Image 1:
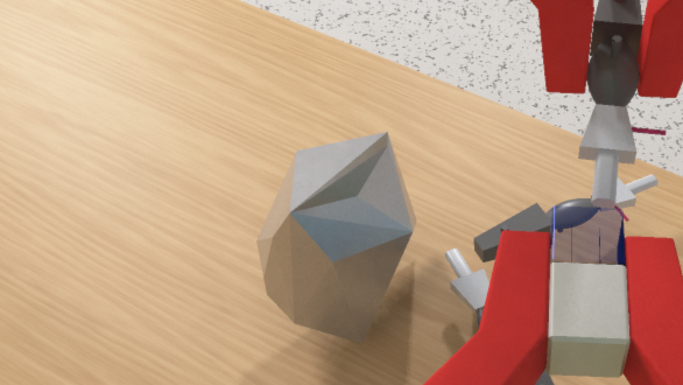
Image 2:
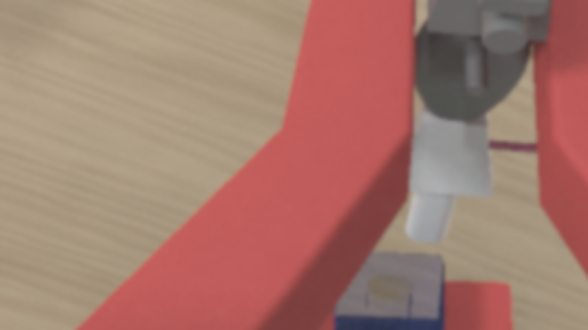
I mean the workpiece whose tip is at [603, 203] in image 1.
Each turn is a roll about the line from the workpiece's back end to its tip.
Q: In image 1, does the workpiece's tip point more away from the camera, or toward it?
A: Toward

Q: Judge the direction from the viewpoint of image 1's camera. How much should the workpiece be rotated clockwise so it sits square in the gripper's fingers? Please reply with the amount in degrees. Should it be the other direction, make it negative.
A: 0
